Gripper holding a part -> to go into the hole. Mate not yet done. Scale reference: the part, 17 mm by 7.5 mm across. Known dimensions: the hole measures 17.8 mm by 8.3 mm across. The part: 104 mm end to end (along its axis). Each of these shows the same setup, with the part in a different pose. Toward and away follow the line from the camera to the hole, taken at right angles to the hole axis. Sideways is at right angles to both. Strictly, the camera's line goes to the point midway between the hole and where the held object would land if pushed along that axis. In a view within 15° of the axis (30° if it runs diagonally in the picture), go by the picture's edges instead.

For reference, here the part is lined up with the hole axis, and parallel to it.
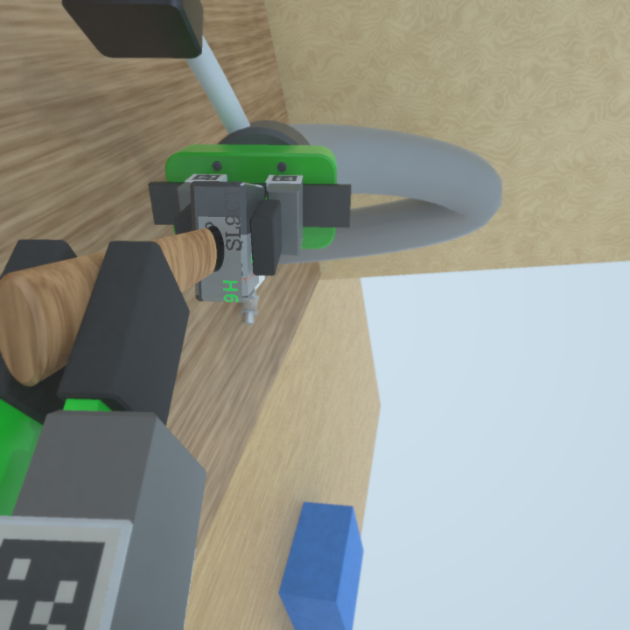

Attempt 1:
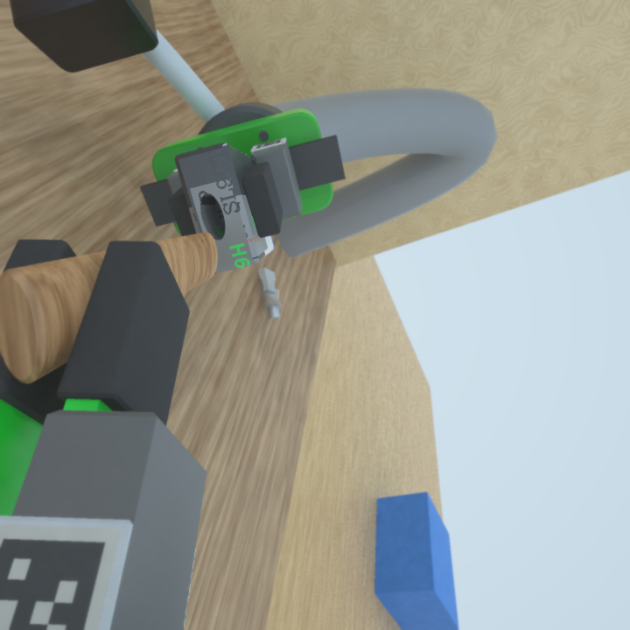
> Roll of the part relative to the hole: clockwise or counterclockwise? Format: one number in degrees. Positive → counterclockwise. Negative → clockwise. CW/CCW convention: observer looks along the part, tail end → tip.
-14

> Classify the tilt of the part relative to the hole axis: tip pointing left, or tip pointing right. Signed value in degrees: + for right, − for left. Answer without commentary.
0

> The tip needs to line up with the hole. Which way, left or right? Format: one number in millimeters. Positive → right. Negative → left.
-0.3

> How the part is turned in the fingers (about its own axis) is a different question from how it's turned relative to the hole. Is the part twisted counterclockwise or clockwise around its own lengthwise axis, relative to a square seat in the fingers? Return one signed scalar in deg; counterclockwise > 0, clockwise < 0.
0

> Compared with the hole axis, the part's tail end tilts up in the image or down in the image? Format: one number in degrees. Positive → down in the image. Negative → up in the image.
-1

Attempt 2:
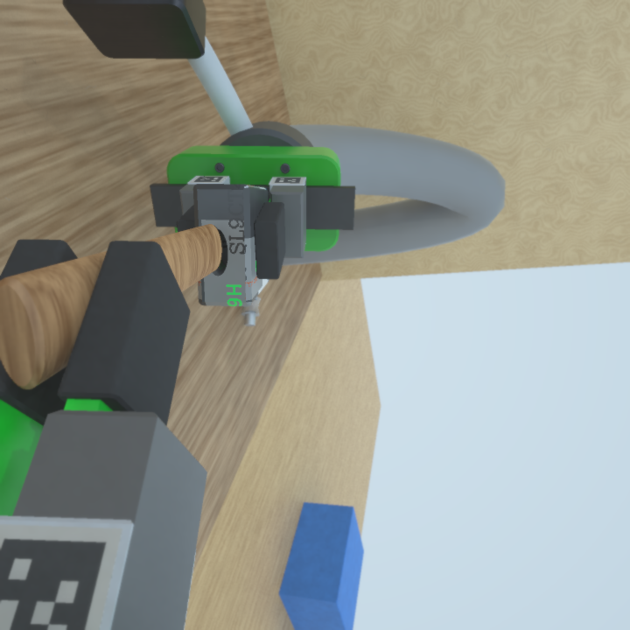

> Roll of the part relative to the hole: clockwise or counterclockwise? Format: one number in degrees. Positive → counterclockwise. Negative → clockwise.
0

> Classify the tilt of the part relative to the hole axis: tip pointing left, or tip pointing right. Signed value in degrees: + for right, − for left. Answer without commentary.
1

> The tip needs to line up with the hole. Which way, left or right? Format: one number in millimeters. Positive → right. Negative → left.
0.0

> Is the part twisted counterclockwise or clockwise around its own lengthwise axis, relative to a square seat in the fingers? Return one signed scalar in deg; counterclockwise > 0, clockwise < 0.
0

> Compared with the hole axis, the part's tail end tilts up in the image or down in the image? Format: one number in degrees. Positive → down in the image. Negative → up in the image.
1

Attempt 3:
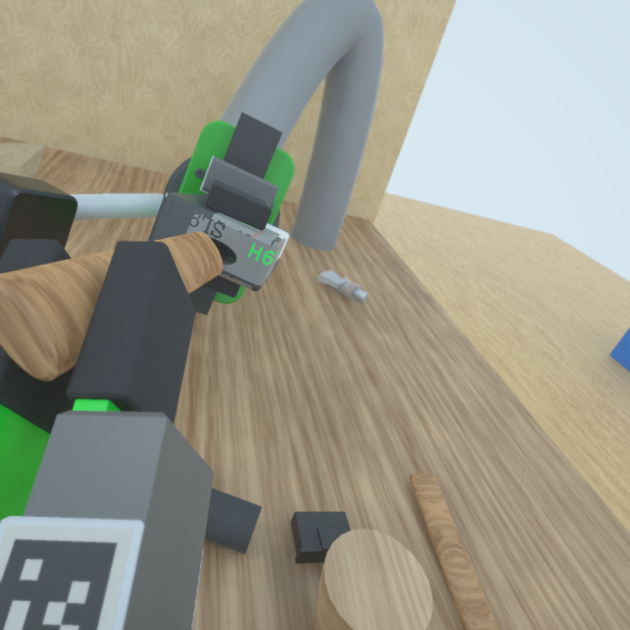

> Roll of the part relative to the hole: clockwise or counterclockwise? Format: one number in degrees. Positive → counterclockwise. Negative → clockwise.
-38

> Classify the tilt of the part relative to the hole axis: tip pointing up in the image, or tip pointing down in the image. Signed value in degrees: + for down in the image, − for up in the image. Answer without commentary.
0

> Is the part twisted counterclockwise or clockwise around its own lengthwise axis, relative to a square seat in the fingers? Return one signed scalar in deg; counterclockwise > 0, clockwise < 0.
28

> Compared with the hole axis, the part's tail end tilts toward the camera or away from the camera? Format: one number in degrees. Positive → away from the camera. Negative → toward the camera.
0

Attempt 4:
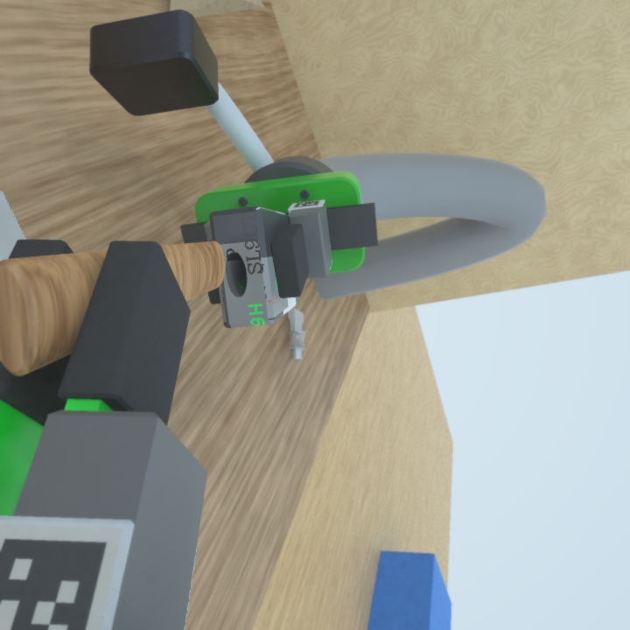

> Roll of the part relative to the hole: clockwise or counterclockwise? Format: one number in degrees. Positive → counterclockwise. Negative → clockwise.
-7

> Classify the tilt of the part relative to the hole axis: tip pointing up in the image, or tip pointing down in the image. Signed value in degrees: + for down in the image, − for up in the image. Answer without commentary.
-2

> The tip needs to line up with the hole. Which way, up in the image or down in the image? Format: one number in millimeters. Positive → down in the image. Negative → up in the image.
5.2

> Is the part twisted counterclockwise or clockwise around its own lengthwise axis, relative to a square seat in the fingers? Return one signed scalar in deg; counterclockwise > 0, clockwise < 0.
0

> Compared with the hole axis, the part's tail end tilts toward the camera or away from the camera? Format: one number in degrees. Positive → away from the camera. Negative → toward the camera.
-4

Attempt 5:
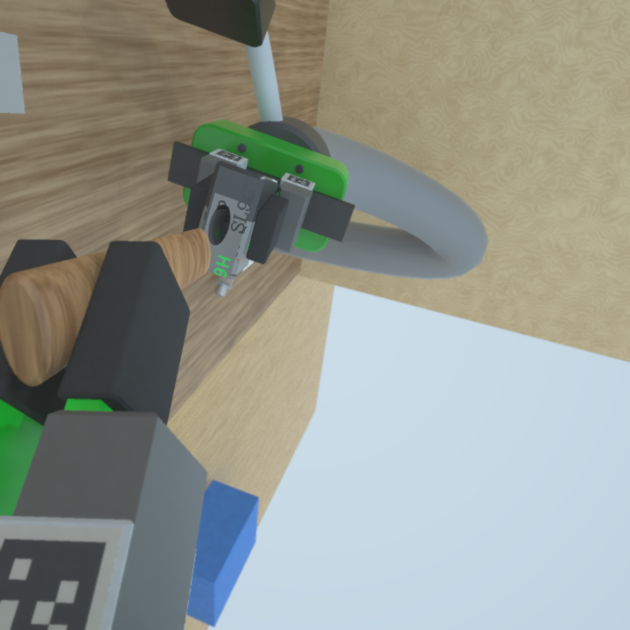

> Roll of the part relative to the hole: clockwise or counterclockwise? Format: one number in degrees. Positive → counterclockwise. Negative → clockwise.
18

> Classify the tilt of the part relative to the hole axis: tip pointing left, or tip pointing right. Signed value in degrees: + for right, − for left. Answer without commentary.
-2

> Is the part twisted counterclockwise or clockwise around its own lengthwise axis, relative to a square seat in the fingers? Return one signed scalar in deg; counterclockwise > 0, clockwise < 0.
0

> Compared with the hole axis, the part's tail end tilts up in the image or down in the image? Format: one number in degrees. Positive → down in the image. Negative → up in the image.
0

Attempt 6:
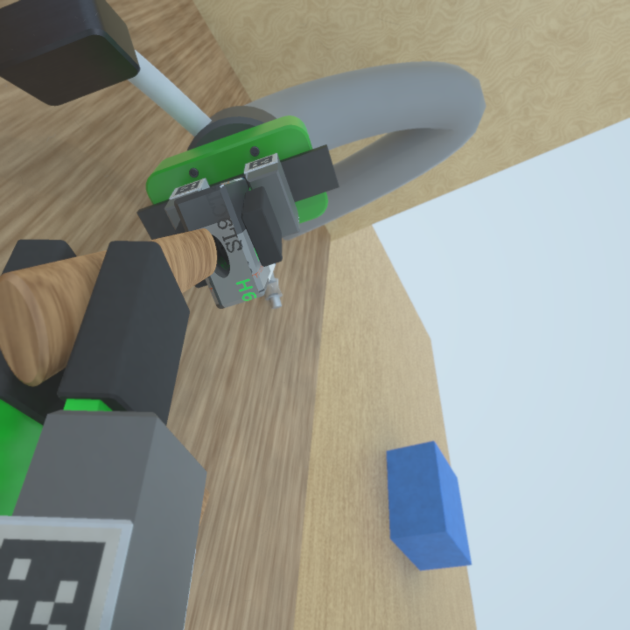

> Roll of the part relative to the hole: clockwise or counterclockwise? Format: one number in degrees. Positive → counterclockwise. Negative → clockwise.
-14

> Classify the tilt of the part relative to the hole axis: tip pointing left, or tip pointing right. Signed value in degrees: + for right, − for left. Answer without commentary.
2

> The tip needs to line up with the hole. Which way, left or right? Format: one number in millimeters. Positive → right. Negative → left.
0.9

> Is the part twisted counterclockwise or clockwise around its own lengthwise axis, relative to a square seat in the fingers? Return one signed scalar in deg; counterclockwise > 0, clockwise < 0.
5

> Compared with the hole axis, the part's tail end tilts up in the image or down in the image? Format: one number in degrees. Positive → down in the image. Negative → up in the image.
-5

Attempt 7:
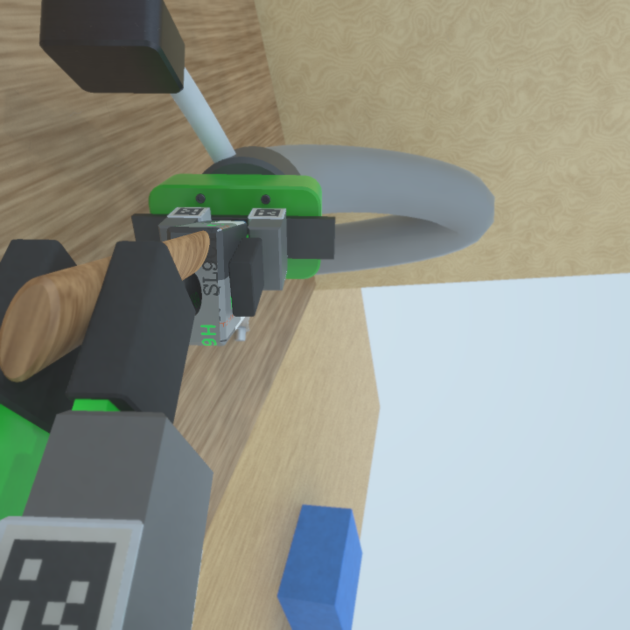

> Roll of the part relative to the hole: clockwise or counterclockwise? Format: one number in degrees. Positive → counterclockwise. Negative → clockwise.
-25

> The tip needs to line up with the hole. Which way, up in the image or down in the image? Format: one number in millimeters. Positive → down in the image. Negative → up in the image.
12.2

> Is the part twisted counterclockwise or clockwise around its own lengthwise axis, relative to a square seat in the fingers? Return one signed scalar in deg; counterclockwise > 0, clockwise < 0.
-25

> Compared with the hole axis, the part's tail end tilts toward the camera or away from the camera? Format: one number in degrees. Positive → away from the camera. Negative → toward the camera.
-2
